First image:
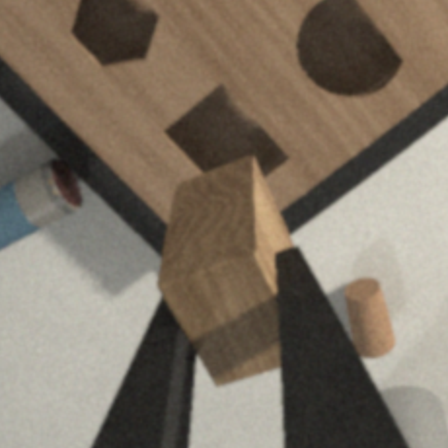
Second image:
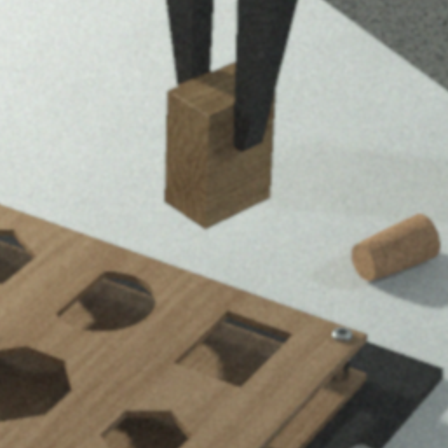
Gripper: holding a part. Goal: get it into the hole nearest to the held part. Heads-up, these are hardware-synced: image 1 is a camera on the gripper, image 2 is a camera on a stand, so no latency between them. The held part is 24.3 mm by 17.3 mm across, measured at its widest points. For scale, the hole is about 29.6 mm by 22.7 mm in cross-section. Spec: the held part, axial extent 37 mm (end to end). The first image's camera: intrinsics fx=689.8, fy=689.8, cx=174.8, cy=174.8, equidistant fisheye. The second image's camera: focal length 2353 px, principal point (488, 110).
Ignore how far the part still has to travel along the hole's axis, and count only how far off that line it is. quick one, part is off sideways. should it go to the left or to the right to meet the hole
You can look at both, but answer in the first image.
to the left
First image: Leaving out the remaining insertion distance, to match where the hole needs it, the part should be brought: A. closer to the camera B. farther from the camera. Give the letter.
B
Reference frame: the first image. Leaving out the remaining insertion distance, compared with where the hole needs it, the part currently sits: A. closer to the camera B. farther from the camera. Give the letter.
A
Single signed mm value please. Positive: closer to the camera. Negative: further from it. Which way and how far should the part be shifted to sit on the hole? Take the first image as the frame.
-4.4
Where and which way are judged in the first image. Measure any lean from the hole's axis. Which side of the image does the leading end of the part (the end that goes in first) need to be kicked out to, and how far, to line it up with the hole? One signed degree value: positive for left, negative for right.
1.9°
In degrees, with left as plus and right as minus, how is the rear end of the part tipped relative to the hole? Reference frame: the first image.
+1.9°
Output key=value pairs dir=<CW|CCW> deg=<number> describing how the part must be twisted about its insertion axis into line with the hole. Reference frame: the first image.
dir=CCW deg=16.7
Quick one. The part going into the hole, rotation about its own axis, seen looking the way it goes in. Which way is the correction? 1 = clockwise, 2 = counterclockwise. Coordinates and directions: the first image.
2
